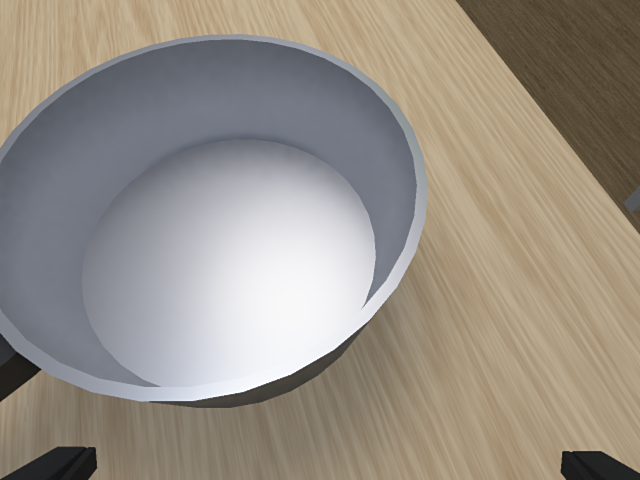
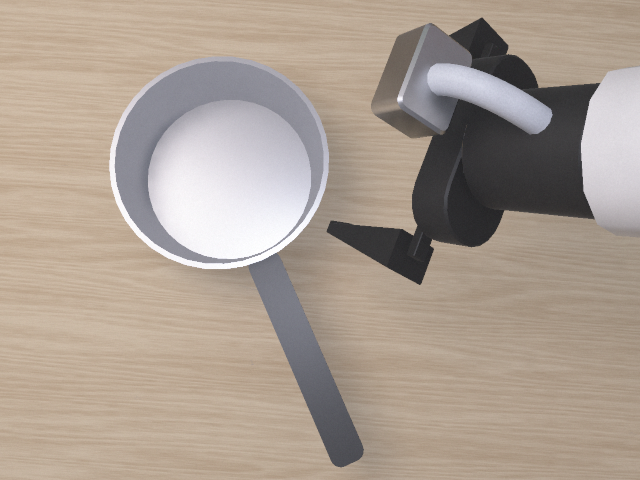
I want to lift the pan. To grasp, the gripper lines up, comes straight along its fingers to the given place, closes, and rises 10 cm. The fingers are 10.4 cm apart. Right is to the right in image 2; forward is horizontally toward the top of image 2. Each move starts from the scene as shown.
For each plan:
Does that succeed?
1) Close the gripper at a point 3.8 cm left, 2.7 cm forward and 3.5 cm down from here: No
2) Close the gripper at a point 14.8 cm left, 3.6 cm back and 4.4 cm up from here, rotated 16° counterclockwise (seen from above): No
